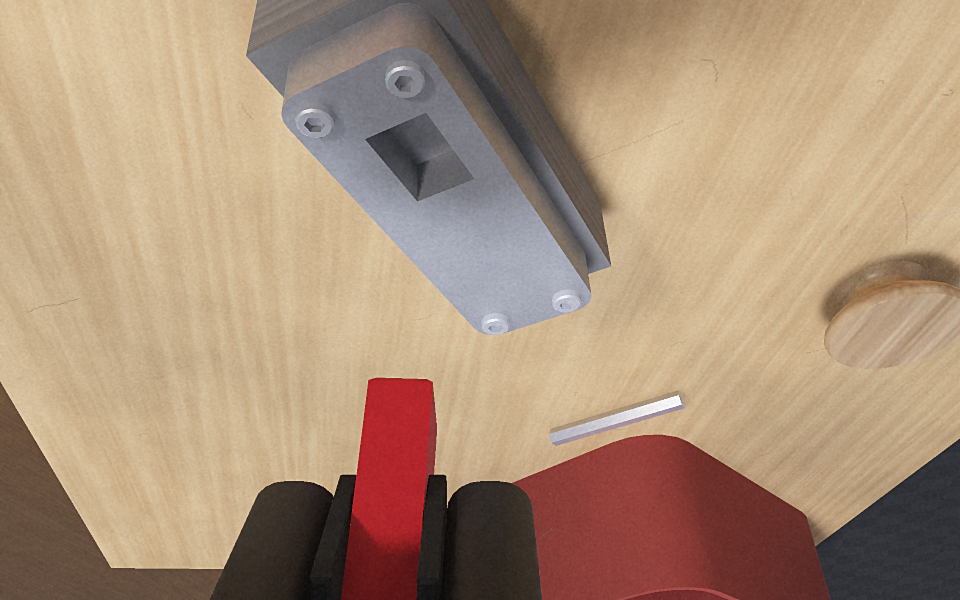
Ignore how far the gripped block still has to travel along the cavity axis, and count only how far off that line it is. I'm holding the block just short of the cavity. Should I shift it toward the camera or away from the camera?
I should shift it away from the camera.
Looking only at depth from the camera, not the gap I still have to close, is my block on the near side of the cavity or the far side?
It's on the near side.
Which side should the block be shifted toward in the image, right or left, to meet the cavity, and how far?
Right, 2 mm
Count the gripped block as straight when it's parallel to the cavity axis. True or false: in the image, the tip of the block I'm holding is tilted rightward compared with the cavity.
True
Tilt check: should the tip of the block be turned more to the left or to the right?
left
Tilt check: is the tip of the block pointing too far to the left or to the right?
right
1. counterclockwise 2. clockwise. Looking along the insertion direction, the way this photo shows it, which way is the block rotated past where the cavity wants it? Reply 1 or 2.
2
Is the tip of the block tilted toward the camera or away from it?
toward
